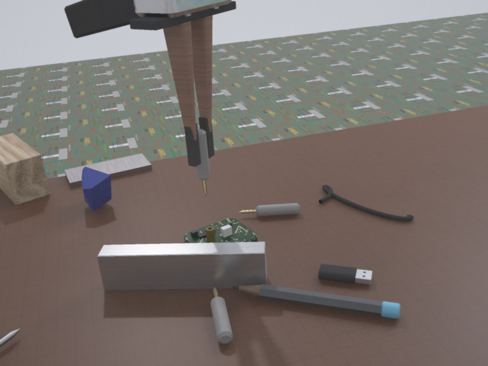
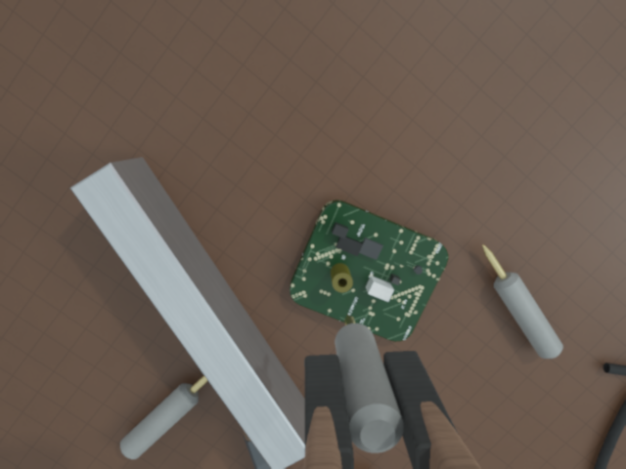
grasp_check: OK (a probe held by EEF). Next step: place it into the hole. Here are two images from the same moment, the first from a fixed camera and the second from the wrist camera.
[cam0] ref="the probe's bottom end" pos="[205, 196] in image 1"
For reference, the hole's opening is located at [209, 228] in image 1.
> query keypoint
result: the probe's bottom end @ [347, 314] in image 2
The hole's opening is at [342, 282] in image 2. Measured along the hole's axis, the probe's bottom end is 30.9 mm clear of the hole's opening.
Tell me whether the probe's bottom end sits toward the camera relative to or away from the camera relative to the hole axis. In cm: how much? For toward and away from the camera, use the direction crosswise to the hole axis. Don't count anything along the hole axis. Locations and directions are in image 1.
Toward, 0.07 cm

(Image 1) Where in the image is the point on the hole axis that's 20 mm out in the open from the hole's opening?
[207, 208]

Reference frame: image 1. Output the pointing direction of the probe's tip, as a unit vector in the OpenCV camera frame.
[0.06, 0.90, 0.42]

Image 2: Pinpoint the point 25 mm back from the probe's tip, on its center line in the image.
[357, 352]

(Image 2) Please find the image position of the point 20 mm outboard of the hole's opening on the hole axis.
[347, 302]

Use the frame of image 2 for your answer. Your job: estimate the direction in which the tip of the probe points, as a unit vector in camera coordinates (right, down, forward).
[-0.02, -0.22, 0.98]

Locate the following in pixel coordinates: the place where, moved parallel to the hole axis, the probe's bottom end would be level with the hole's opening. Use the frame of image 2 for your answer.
[340, 282]

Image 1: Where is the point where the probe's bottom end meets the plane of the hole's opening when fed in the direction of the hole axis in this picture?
[209, 229]

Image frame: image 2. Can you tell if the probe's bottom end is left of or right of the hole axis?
Left
